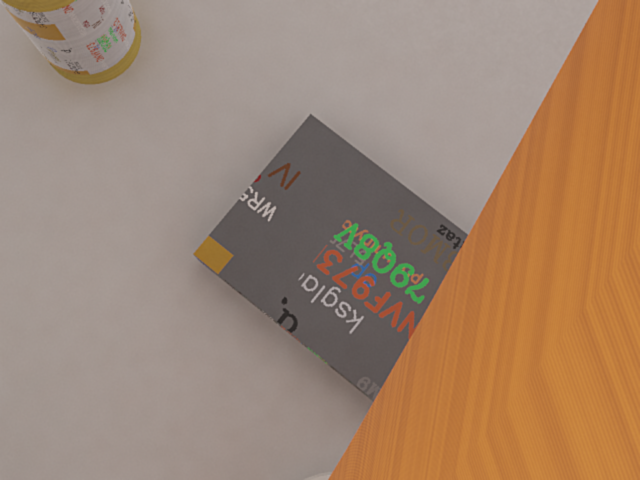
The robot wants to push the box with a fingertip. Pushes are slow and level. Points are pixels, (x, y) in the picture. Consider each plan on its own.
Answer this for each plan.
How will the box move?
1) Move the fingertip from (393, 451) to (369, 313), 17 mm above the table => It slides, and turns counterclockwise by about 20° (seen from above).
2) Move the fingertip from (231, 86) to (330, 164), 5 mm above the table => It slides, and turns clockwise by about 10° (seen from above).
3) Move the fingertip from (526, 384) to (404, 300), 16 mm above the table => It slides along with almost no turn.
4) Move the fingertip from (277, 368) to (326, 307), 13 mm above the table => It slides along with almost no turn.
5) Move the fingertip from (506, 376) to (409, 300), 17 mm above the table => It slides along with almost no turn.
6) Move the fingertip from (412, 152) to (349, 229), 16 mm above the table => It slides, and turns counterclockwise by about 15° (seen from above).
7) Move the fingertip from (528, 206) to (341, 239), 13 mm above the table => It slides, and turns counterclockwise by about 25° (seen from above).
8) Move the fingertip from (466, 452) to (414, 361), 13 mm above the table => It slides along with almost no turn.
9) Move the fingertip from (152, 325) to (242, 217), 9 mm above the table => It slides, and turns clockwise by about 20° (seen from above).
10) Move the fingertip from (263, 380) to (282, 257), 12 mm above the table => It slides, and turns clockwise by about 25° (seen from above).
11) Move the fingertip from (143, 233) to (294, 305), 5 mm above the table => It slides, and turns counterclockwise by about 20° (seen from above).
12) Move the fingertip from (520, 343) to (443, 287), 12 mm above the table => It slides, and turns counterclockwise by about 5° (seen from above).
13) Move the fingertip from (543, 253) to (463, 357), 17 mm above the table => It slides, and turns clockwise by about 30° (seen from above).
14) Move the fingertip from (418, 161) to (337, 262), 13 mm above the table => It slides, and turns counterclockwise by about 25° (seen from above).
